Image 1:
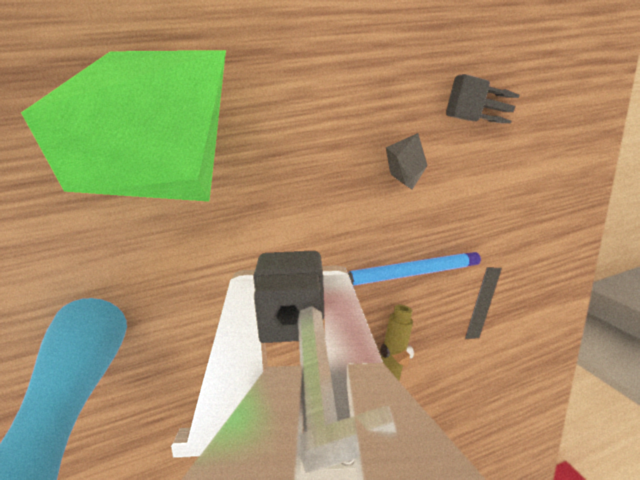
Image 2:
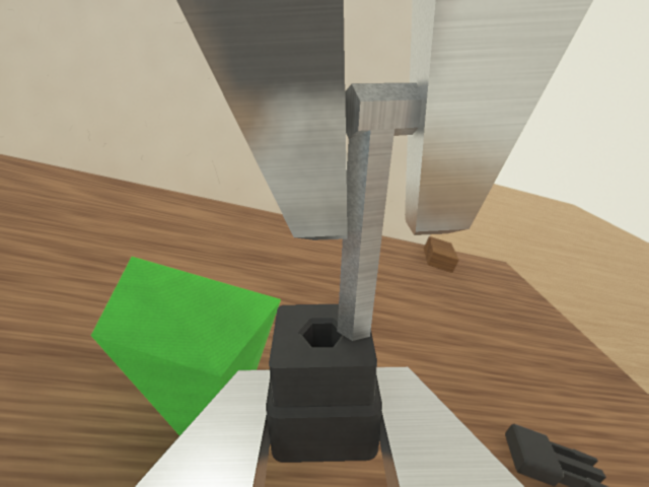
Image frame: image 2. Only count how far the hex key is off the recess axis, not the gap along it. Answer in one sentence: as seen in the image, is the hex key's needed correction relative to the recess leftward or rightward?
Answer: Its needed correction is leftward.
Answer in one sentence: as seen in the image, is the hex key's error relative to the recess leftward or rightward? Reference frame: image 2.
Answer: Its error is rightward.
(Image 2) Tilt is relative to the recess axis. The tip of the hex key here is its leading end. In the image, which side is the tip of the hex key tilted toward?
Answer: Left
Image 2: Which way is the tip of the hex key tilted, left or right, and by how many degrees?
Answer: Left, 2 degrees
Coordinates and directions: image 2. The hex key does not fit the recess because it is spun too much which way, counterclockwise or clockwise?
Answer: counterclockwise
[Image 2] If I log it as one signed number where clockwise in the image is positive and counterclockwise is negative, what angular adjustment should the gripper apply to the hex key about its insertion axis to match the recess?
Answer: 18°
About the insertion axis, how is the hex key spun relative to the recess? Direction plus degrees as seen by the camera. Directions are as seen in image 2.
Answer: CCW 18°
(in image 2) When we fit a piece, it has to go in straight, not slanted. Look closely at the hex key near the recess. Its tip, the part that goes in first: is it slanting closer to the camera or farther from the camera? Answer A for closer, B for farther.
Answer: B
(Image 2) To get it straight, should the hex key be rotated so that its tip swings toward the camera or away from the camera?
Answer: Toward the camera
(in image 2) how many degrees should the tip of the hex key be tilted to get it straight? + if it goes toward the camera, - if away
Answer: +3°
